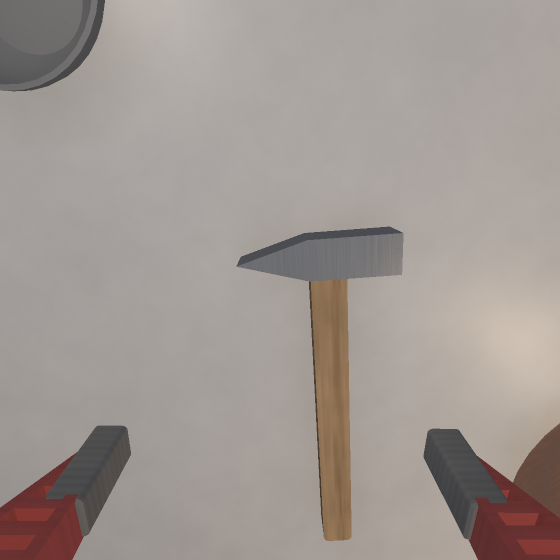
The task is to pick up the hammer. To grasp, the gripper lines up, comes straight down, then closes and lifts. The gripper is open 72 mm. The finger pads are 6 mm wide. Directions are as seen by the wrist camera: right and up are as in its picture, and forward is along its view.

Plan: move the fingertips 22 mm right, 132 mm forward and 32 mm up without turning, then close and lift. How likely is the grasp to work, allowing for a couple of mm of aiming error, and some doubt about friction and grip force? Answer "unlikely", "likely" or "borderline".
unlikely

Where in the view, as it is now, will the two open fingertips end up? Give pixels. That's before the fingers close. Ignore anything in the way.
[257, 291] and [370, 292]

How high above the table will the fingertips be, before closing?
34 mm

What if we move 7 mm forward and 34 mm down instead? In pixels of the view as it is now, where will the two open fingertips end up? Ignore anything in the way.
[142, 556] and [413, 559]

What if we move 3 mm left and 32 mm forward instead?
[162, 395] and [375, 397]

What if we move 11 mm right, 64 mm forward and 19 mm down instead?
[222, 412] and [387, 414]
